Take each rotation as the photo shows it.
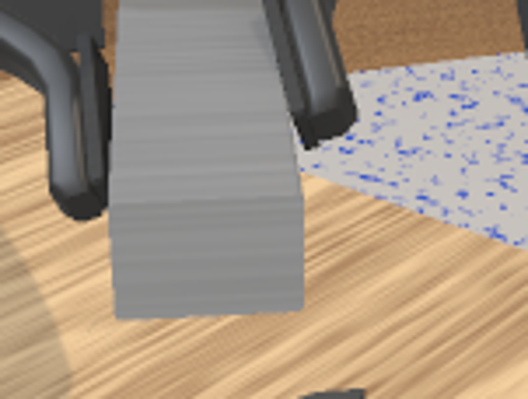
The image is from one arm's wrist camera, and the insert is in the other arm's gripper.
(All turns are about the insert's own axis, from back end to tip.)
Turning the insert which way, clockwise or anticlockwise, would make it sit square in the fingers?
Anticlockwise
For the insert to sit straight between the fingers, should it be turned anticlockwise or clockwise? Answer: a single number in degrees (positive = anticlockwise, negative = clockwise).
+18
